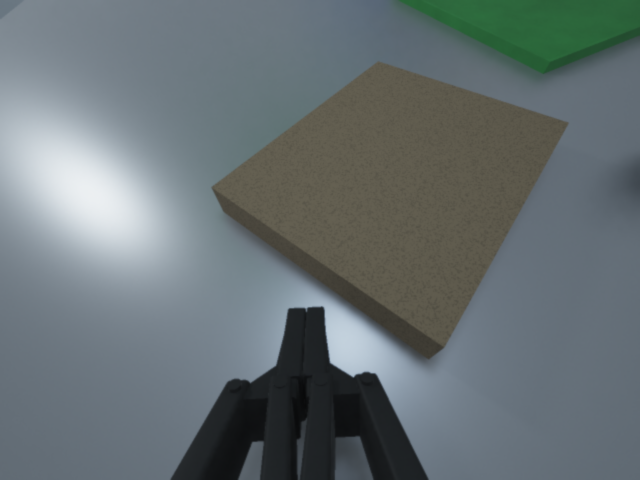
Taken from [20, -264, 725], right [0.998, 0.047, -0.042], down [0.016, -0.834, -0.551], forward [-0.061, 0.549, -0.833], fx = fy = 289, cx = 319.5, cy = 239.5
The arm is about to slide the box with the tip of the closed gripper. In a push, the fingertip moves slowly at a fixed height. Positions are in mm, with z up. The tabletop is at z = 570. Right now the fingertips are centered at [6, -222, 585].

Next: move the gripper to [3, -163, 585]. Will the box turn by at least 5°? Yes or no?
Yes

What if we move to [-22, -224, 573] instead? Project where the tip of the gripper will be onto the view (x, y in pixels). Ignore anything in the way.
[254, 336]
